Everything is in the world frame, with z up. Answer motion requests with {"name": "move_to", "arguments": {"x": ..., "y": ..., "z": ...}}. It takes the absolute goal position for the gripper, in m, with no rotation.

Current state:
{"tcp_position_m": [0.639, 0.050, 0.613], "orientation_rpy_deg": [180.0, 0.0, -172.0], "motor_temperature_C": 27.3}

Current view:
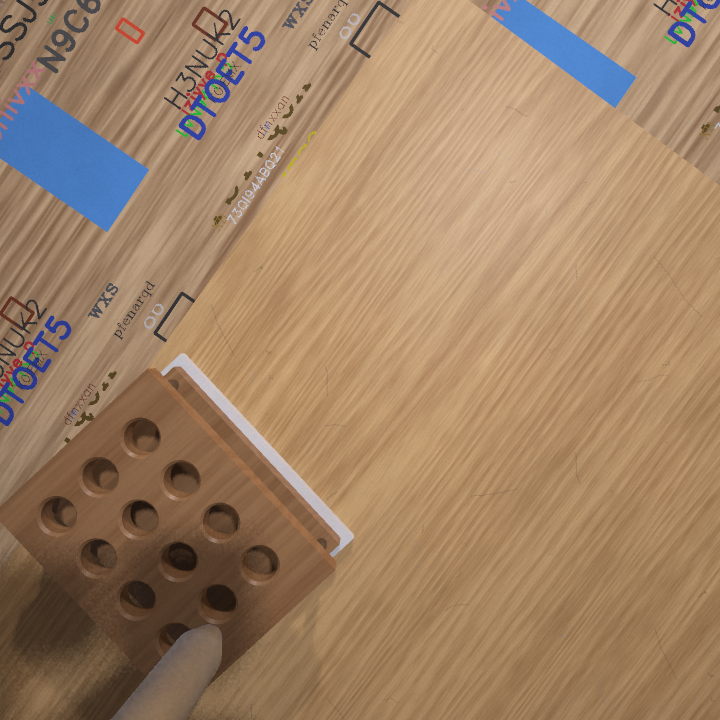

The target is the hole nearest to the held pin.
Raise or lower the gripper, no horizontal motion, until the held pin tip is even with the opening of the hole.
{"name": "move_to", "arguments": {"x": 0.639, "y": 0.050, "z": 0.570}}
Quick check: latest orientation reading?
[180.0, 0.0, -172.0]
